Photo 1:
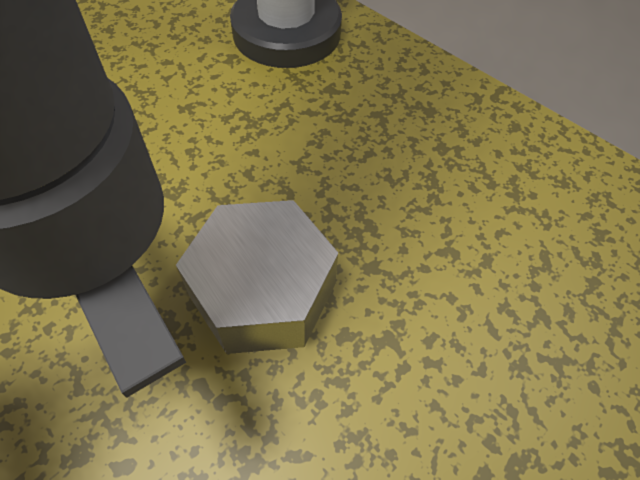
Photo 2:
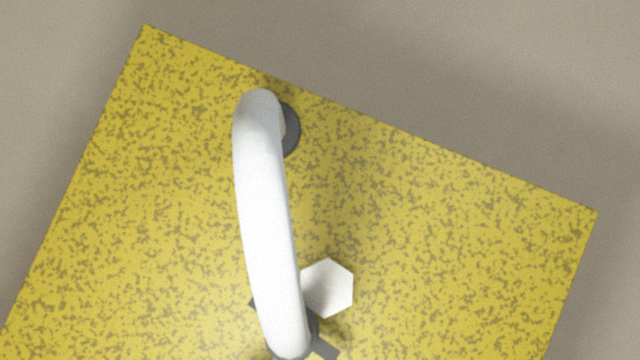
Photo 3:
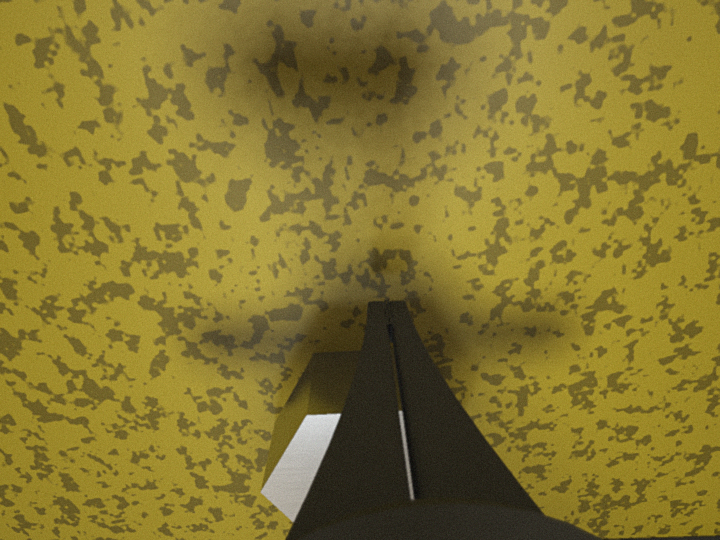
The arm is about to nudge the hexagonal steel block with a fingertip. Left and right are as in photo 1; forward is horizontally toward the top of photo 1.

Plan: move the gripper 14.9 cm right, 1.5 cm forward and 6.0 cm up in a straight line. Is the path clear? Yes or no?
No
